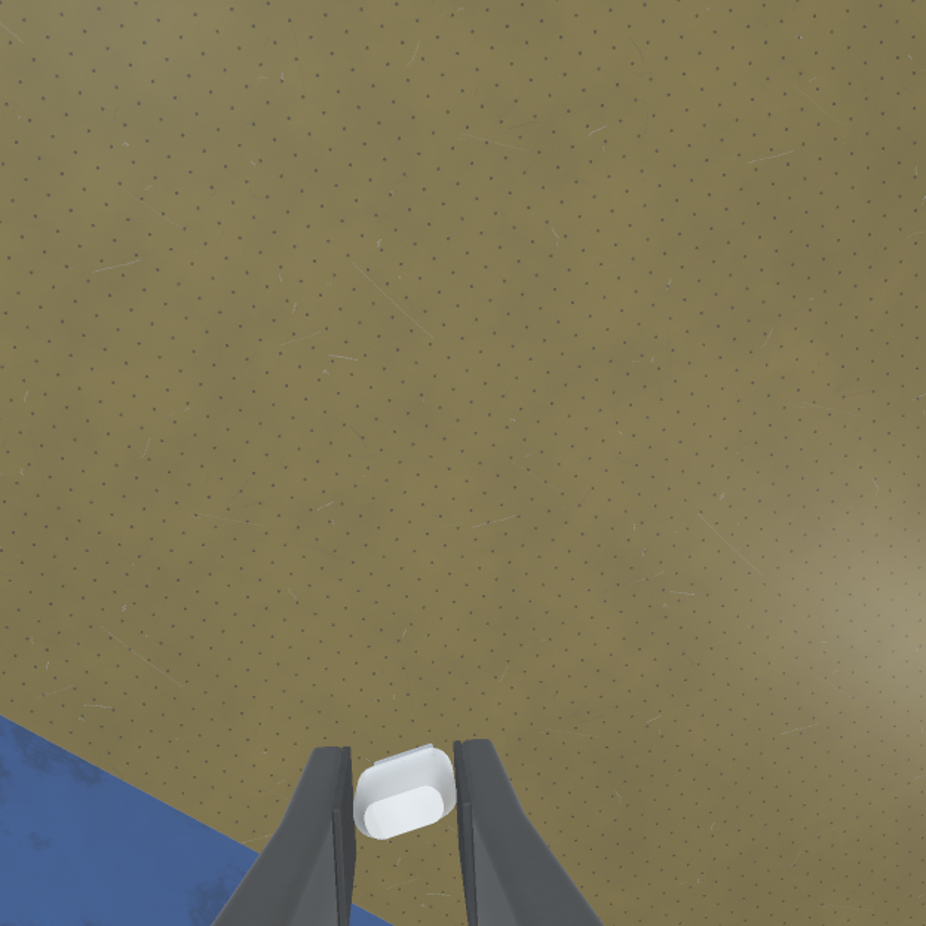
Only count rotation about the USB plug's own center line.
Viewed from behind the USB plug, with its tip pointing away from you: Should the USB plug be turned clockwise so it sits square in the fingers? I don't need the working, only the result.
Yes
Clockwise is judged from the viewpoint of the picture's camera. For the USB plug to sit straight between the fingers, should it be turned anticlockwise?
No
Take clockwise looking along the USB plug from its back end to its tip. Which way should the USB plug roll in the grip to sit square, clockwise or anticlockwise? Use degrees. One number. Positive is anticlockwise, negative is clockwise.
-15
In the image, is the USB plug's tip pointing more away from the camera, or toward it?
Away
